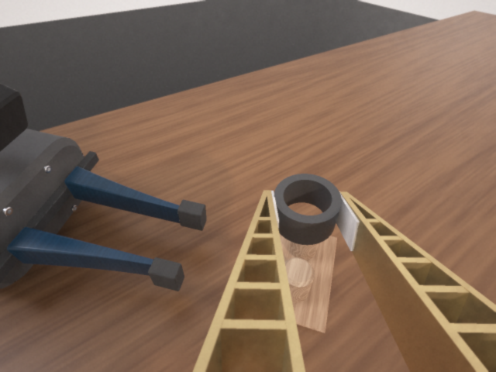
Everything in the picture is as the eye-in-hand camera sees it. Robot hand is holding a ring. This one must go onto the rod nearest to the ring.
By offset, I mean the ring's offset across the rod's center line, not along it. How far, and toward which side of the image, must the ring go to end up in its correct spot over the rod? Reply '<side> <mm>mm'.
right 3.7mm
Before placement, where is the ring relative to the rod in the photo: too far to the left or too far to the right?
It's too far to the left.
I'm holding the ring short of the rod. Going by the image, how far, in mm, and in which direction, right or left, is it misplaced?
3.7 mm, left
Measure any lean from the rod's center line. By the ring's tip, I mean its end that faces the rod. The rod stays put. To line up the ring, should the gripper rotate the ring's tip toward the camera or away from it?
Rotate the tip 3.2° toward the camera.
